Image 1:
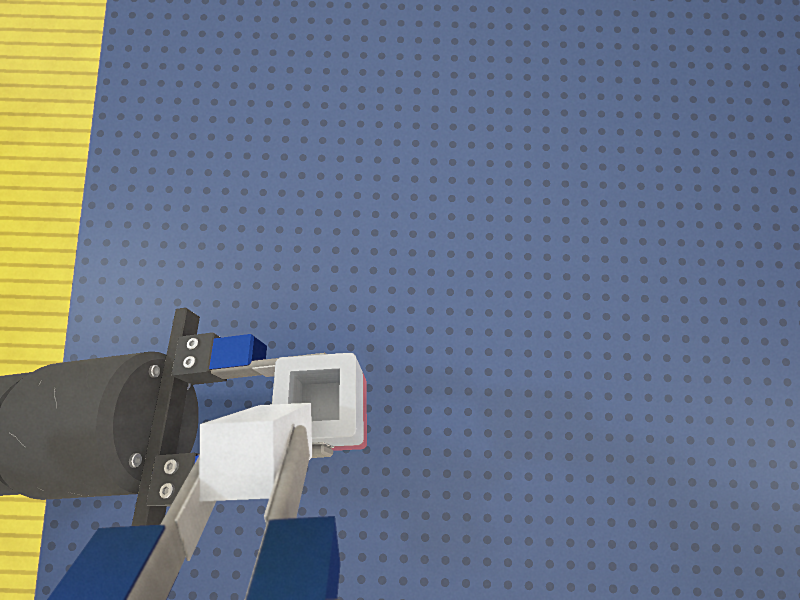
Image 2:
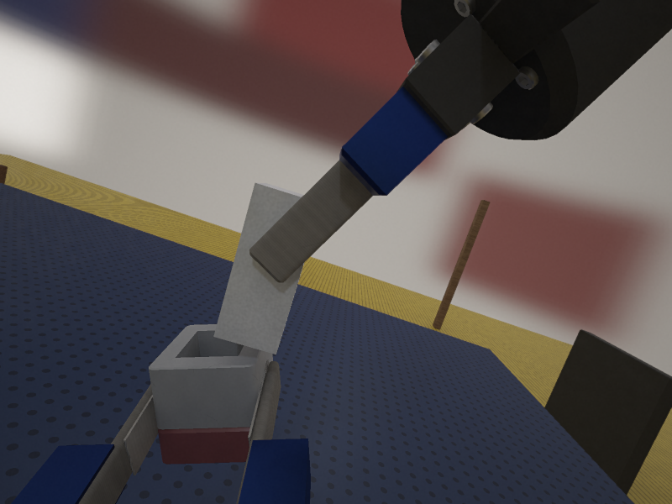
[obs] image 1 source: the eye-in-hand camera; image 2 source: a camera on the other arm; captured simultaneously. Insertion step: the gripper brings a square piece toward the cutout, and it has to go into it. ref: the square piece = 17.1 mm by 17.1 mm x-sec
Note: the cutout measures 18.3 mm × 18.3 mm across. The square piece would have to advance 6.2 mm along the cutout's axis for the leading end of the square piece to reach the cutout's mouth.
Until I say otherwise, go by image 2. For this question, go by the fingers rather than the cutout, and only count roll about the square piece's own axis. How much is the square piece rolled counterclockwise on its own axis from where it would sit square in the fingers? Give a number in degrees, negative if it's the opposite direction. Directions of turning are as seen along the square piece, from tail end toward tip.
0
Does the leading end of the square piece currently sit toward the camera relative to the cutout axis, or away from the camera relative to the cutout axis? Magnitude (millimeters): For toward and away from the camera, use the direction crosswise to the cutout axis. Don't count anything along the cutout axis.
Toward, 10.8 mm
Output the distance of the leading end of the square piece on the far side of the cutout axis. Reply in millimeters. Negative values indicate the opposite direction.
-10.8
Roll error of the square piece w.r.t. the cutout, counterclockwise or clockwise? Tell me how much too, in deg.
0 degrees
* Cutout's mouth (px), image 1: (313, 394)
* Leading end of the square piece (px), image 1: (285, 430)
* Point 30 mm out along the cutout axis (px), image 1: (289, 368)
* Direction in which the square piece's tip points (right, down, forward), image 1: [0.03, 0.13, 0.99]
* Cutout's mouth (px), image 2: (216, 342)
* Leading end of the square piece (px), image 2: (251, 332)
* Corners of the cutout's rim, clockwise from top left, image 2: (197, 331), (251, 329), (238, 355), (175, 357)
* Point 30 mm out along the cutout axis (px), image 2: (206, 248)
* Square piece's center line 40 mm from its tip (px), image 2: (290, 198)
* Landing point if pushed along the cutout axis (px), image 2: (253, 352)
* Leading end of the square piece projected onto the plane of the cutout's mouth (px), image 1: (290, 434)
